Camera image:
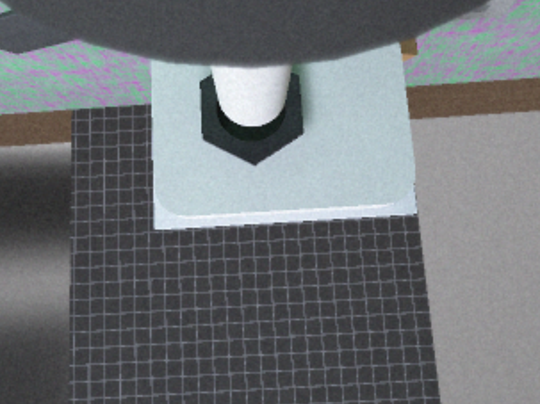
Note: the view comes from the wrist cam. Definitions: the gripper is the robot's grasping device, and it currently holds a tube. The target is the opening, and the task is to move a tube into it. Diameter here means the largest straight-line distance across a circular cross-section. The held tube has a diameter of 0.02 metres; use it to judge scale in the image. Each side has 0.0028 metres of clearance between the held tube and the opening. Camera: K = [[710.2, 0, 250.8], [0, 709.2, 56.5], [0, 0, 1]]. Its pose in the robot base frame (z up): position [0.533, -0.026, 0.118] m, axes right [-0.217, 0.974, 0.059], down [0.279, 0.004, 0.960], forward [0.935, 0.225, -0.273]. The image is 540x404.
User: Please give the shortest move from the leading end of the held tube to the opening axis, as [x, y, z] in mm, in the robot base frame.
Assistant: [0.1, -0.4, -6.6]

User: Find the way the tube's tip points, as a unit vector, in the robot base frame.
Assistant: [0.97, 0.22, 0.00]

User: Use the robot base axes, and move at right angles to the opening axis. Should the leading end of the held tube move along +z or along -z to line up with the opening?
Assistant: -z

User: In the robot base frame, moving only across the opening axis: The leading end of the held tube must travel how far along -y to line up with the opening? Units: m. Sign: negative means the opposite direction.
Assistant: 0.0004

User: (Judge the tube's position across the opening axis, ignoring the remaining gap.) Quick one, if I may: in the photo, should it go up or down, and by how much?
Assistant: Up, 6.6 mm

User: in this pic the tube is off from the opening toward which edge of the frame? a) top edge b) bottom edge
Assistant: b
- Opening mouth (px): (251, 106)
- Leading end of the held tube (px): (252, 92)
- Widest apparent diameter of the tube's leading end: 68 px
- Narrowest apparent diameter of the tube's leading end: 66 px
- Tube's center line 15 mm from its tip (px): (251, 80)
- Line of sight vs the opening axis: 11.8°
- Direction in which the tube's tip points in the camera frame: [0.00, 0.27, 0.96]
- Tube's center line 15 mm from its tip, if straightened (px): (251, 80)
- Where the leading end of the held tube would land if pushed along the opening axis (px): (253, 124)
